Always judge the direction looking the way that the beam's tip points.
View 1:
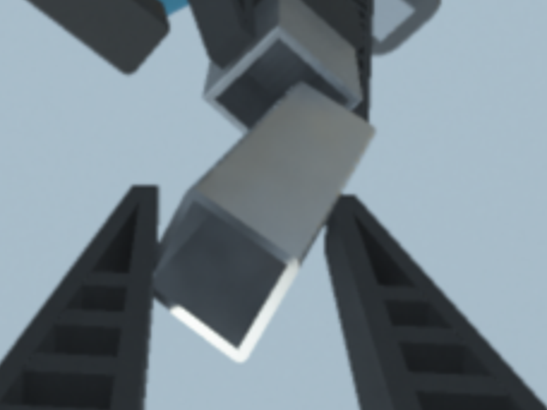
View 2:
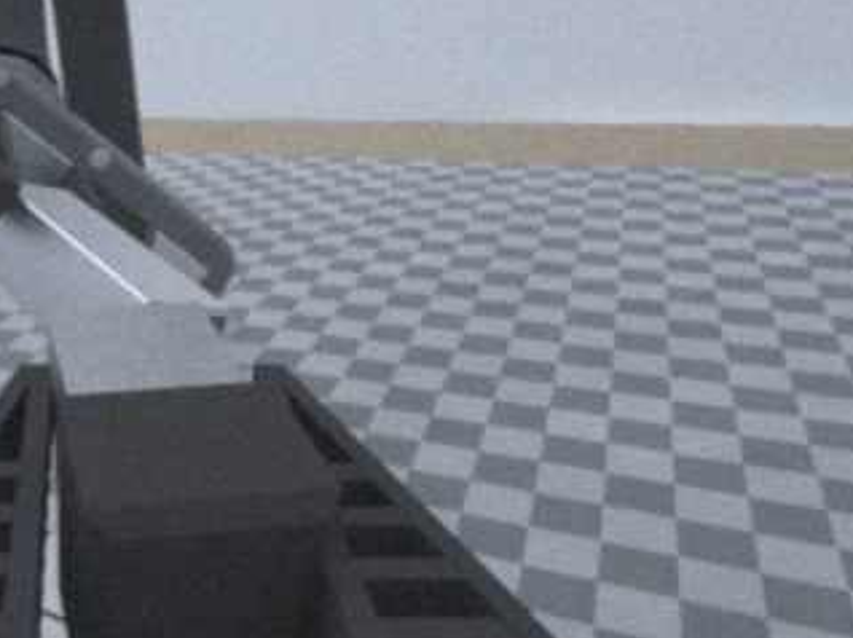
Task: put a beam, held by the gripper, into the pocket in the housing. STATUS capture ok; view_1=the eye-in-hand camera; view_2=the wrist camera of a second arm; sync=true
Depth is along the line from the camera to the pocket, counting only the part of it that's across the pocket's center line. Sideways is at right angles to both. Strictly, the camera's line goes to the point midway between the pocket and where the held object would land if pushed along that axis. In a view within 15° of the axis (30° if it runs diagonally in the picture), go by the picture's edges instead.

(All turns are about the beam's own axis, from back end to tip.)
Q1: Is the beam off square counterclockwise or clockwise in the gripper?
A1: clockwise
